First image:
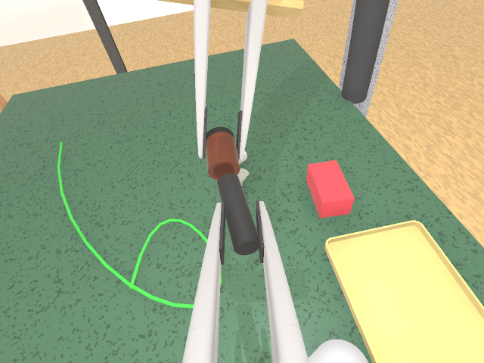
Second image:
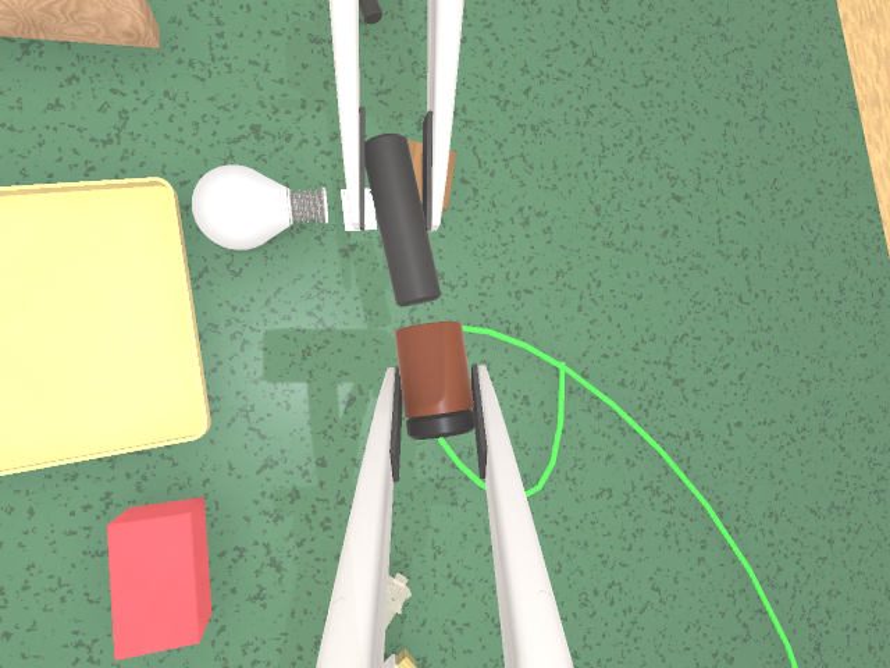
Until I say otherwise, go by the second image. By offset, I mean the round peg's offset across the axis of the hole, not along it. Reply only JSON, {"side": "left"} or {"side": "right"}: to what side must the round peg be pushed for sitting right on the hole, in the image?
{"side": "right"}
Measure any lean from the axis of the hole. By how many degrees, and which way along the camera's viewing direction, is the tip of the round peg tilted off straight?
8° away from the camera
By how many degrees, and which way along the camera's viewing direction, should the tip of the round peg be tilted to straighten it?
8° toward the camera
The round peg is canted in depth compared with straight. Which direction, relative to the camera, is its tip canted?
Away from the camera
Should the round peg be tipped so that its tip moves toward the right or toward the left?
Its tip should move toward the left.
